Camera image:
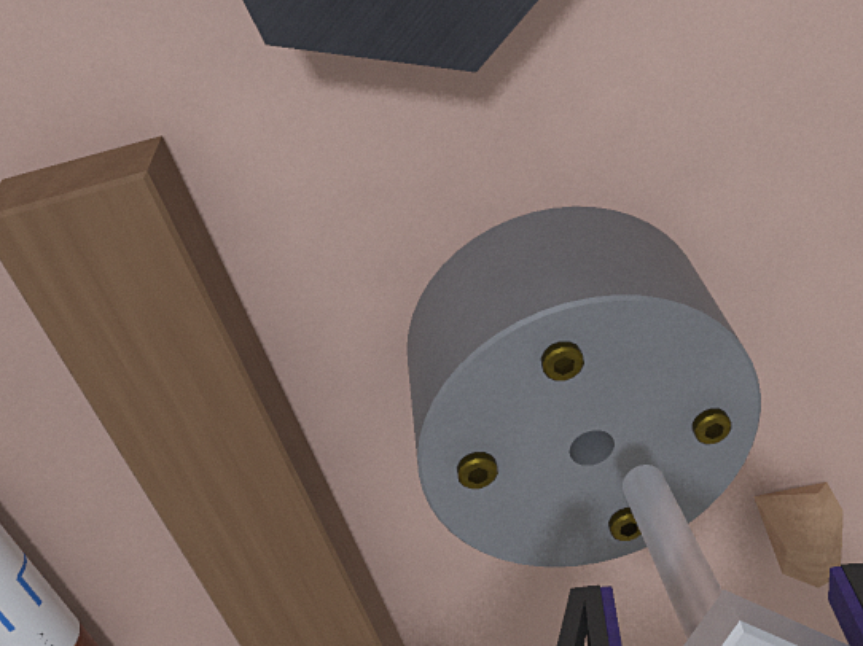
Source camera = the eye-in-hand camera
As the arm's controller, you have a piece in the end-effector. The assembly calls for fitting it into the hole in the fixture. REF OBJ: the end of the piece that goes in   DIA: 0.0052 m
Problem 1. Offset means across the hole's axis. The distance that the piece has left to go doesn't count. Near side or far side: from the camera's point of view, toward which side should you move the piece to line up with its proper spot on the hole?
Far side
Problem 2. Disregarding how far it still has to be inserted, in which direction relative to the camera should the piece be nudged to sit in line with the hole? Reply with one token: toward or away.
away
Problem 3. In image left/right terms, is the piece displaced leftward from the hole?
No
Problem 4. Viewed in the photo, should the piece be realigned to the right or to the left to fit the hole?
Left
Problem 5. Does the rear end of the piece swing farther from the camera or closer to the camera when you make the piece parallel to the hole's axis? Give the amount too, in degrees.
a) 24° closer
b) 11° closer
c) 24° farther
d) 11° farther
d
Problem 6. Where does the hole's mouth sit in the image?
(592, 448)
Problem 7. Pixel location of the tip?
(643, 483)
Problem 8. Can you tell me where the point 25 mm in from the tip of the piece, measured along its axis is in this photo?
(716, 638)
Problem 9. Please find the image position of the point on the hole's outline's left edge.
(570, 456)
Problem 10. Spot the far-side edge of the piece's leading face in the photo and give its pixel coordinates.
(649, 500)
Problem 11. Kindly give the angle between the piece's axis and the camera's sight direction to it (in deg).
38°
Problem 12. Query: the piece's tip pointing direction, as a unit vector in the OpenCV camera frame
[-0.18, -0.26, 0.95]
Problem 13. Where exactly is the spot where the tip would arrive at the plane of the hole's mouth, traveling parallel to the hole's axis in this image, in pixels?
(615, 411)
